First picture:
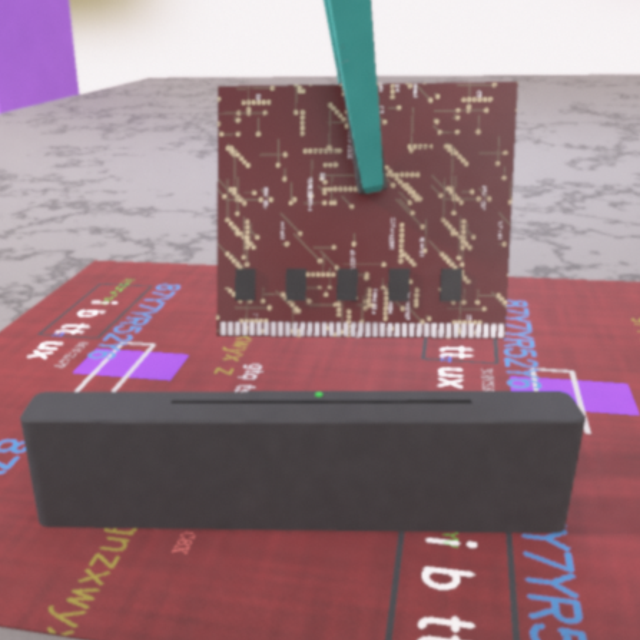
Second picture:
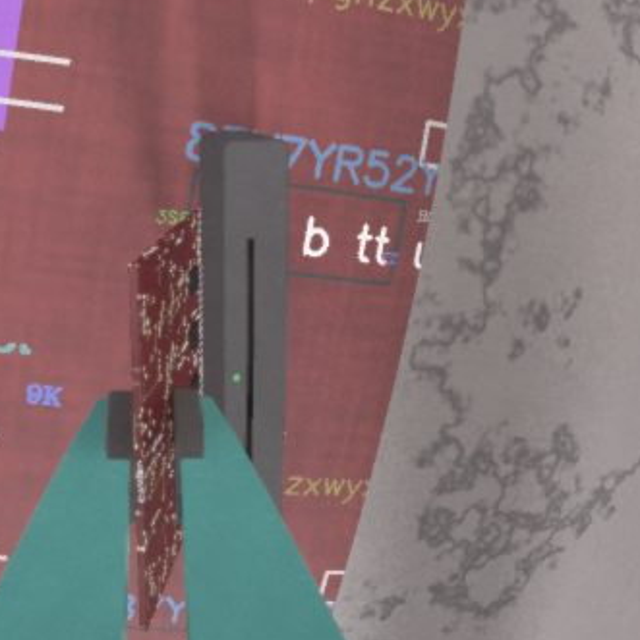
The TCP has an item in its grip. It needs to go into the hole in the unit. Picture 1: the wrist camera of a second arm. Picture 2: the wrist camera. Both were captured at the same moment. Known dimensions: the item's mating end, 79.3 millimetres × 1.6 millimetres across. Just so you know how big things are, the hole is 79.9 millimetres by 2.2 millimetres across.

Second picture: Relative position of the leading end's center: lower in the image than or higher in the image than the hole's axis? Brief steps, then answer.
Leading end at (199, 357), hole at (249, 375)
Gap along the axis ≈ 11.6 mm
Pushed straight in, it lands at (191, 343)
Its miss has a component of 35.7 px up in the image
Scale that way ≈ 3.35 px/mm
Offset = 35.7 / 3.35 = 10.7 mm
Answer: Higher
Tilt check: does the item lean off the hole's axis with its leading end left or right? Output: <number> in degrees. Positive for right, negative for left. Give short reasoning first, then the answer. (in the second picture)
Leading end at (199, 357)
50 mm back along its center line: (158, 431)
If it were straight, that would be at (246, 434)
The difference has a component of 84.9 px left
At about 4.71 px/mm, that's 84.9 / 4.71 = 18.0 mm
Its tail end leans asin(18.0 / 50) = 21° that way, so its leading end points right
Answer: 21
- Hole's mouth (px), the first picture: (319, 401)
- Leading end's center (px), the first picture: (358, 337)
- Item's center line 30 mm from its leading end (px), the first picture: (361, 227)
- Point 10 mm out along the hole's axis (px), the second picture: (258, 388)
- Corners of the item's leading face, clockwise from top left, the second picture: (194, 215), (201, 215), (202, 484), (196, 484)
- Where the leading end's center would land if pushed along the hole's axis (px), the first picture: (357, 375)
